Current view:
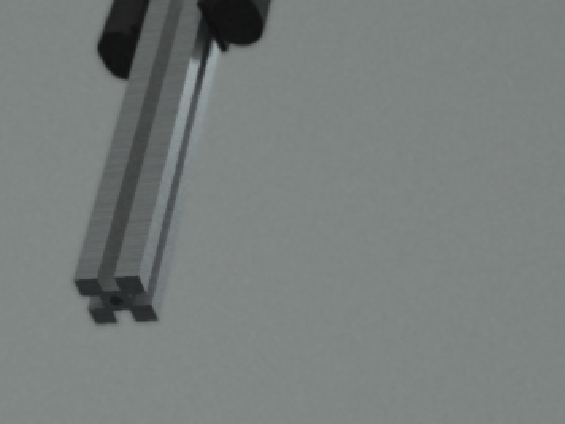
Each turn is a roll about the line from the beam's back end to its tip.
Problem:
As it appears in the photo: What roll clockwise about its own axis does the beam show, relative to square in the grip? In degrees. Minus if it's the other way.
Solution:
10
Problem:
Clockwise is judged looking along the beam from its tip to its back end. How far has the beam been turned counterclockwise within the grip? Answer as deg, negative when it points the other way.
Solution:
-10
